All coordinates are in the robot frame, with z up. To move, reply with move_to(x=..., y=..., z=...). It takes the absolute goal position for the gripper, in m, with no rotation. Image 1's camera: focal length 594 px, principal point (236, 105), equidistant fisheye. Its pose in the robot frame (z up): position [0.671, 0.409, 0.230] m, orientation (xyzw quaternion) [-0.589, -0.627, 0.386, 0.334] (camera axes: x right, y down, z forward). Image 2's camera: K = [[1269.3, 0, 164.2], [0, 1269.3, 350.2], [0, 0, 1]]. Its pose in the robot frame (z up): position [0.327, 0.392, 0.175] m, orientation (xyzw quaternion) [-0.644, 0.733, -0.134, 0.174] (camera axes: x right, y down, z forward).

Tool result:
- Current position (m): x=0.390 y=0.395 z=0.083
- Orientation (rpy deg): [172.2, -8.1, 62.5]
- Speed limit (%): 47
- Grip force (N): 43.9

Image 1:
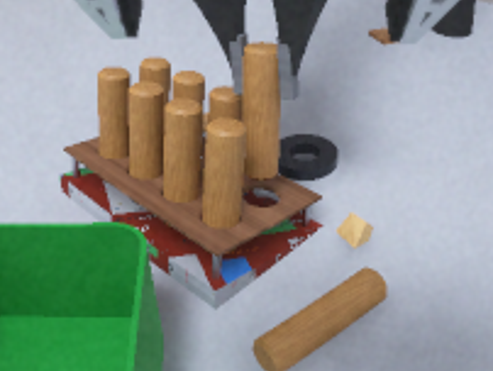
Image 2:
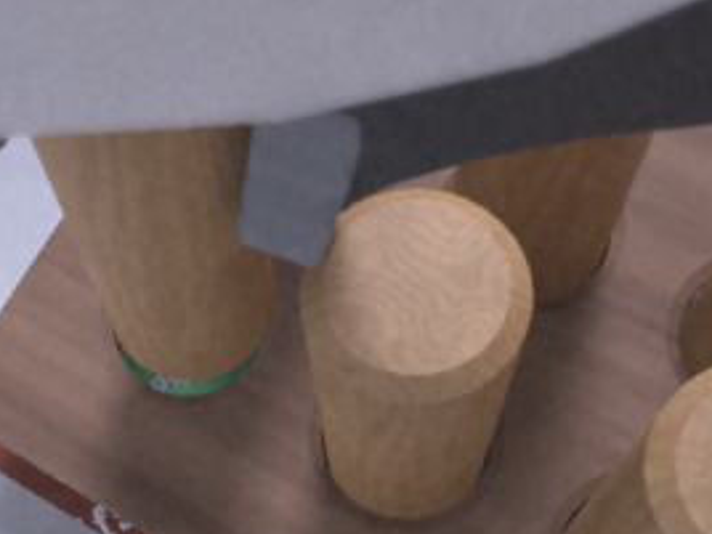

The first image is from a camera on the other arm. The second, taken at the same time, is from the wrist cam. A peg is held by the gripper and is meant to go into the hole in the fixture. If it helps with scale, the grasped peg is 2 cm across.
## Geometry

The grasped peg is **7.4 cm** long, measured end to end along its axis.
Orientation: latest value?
[172.2, -8.1, 62.5]

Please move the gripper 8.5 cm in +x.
move_to(x=0.475, y=0.395, z=0.083)
